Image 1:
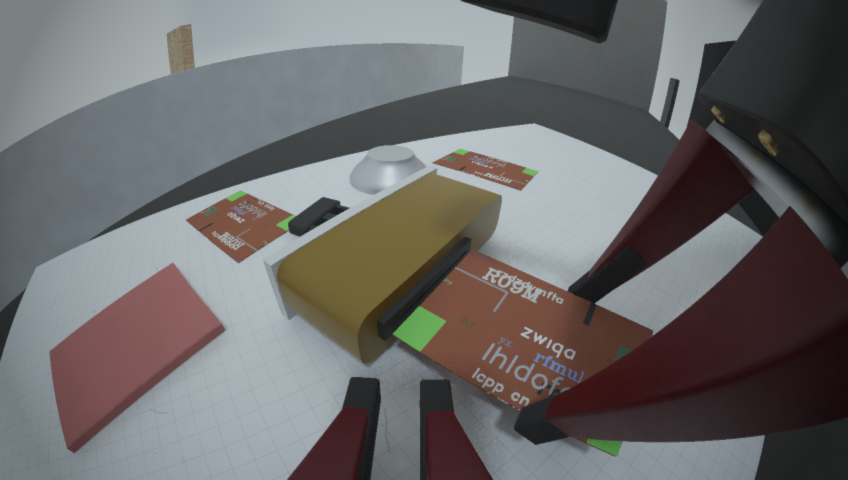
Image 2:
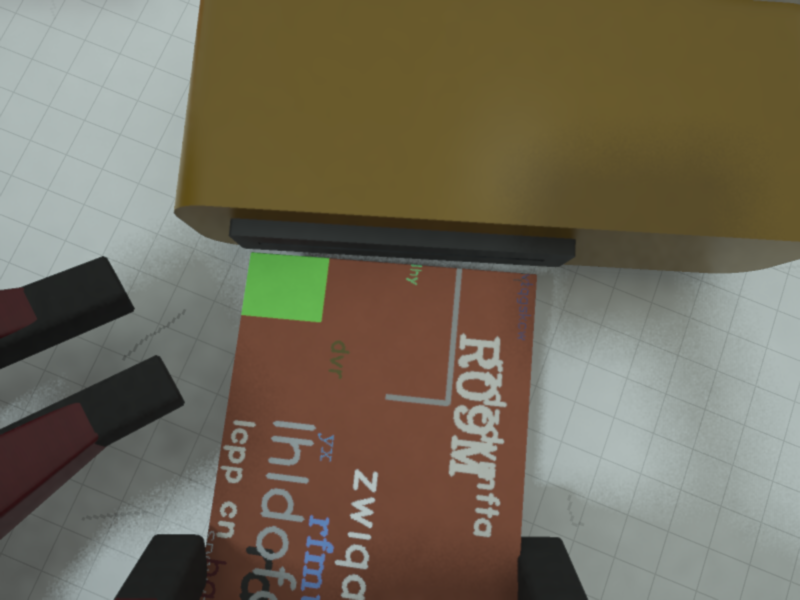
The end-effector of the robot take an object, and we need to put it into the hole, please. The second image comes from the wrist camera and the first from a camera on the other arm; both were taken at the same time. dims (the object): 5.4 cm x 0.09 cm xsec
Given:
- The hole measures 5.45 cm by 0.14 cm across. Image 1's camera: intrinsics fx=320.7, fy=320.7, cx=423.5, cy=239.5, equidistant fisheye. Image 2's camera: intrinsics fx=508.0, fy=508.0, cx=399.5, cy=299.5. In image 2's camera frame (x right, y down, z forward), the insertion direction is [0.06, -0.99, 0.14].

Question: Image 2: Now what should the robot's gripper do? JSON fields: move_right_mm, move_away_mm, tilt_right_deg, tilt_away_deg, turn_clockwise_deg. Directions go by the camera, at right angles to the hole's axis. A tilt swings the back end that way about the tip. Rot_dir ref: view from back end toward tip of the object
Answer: {"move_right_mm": 2.3, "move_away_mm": 1.2, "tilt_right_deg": 3, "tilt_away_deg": 1, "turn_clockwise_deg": 7}
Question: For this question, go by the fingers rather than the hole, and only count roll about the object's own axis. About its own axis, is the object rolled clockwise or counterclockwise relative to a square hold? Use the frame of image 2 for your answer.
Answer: Counterclockwise
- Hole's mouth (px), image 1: [434, 284]
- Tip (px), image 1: [436, 287]
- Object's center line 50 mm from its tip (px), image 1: [553, 346]
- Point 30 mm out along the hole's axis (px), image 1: [501, 316]
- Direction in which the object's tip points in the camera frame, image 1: [-0.80, -0.37, 0.48]
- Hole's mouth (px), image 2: [402, 252]
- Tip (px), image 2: [389, 263]
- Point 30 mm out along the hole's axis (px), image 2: [393, 412]
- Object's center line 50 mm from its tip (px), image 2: [359, 545]
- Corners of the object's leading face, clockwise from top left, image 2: [257, 252], [529, 273], [528, 274], [259, 253]
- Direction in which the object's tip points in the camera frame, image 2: [0.10, -0.98, 0.16]
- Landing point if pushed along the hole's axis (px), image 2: [390, 249]
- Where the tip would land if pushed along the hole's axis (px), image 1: [431, 285]
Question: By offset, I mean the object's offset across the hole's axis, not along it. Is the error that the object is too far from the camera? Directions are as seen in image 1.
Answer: No
